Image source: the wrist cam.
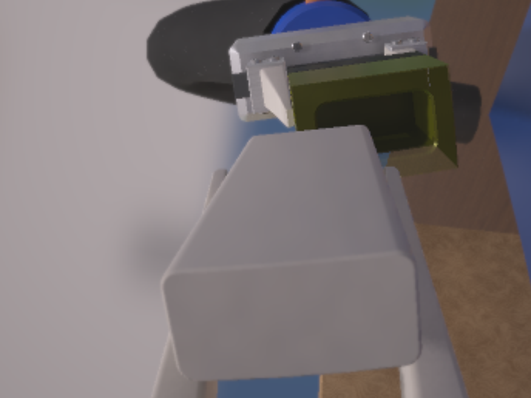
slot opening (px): (377, 129)
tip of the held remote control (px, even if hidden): (311, 160)
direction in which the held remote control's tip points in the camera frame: [0.03, -0.10, 0.99]
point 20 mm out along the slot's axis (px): (389, 145)
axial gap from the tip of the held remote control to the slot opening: 21.3 mm
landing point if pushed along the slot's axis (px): (306, 141)
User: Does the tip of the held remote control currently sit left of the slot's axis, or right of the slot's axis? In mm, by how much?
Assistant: left, 20.5 mm
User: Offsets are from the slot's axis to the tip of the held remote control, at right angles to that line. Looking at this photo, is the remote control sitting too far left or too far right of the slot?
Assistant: It's sitting too far left.
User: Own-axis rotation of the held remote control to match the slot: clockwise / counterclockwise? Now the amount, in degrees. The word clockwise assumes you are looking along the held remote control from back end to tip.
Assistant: counterclockwise, 1 degree
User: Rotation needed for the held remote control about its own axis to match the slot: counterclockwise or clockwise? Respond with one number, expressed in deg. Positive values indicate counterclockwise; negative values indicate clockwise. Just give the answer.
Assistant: +1
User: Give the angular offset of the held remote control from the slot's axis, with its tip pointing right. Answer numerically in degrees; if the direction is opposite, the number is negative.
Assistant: +5
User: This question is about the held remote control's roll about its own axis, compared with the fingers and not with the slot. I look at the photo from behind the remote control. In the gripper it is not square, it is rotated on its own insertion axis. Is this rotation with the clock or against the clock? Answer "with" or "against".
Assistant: against
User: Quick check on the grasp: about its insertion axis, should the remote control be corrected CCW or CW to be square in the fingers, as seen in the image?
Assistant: CW
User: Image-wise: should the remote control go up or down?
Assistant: Up
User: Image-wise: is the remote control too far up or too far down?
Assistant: Too far down
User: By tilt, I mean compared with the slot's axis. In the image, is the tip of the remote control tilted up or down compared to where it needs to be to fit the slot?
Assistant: down
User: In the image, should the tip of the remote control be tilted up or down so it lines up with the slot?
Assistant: up
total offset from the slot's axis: 20.8 mm
